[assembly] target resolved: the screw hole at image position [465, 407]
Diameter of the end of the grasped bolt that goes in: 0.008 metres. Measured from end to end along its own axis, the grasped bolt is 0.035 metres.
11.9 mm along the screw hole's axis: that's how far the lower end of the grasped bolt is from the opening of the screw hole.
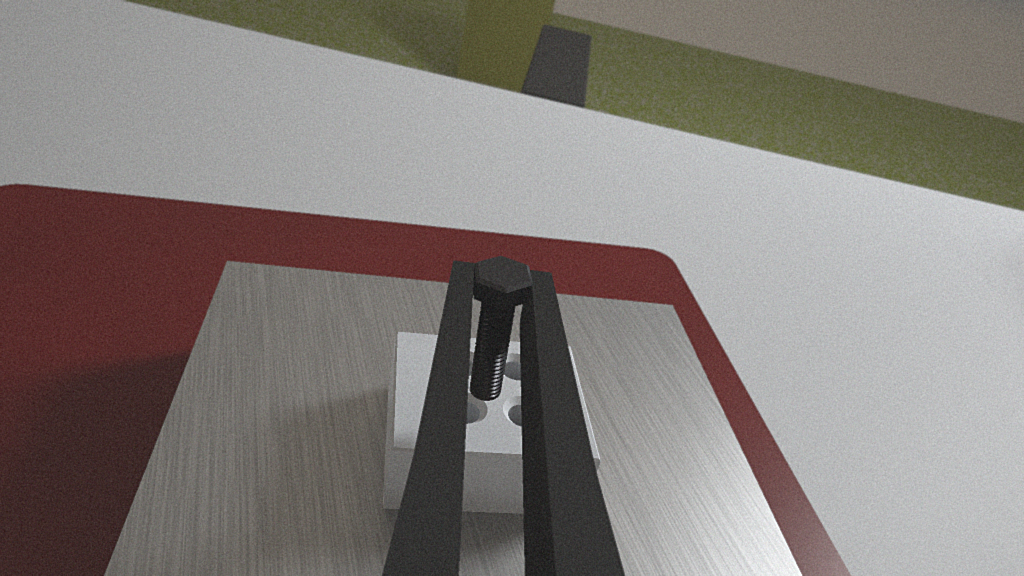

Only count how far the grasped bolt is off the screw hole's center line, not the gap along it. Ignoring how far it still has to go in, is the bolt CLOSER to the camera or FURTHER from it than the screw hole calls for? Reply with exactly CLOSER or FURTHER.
CLOSER
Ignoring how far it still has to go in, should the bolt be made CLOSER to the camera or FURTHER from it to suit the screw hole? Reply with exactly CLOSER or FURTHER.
FURTHER
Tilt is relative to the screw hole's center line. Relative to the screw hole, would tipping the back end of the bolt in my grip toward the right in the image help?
Yes
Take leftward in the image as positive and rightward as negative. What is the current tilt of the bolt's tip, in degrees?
-3°
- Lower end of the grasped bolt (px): (485, 390)
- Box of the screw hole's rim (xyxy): [449, 396, 481, 419]
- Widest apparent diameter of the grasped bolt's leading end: 31 px
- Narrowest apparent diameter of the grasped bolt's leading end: 21 px
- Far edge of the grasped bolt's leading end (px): (487, 380)
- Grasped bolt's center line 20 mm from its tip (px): (495, 326)
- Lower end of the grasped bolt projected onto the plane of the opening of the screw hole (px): (476, 424)
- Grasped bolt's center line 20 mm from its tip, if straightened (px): (500, 327)
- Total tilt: 3 degrees
